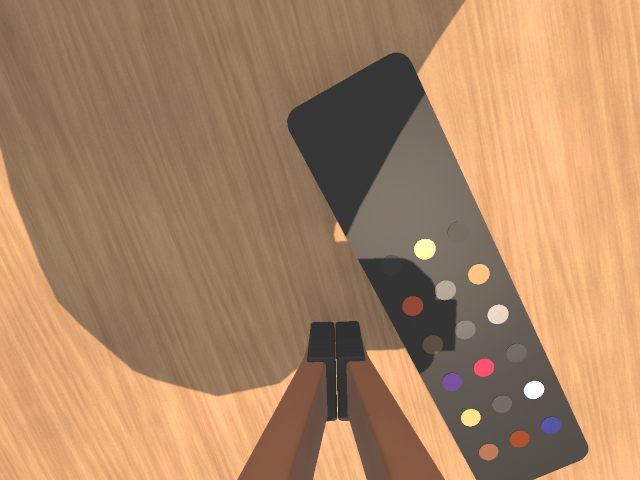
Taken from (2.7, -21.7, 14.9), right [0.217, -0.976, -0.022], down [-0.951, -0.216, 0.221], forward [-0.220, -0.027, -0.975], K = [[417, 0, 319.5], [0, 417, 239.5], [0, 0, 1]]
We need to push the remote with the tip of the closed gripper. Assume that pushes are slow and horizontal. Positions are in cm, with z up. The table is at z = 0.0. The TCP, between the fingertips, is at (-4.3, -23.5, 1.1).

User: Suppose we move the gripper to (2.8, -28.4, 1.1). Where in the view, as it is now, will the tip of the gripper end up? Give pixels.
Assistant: (528, 187)

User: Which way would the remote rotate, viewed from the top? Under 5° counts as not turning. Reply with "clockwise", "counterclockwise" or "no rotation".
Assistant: clockwise
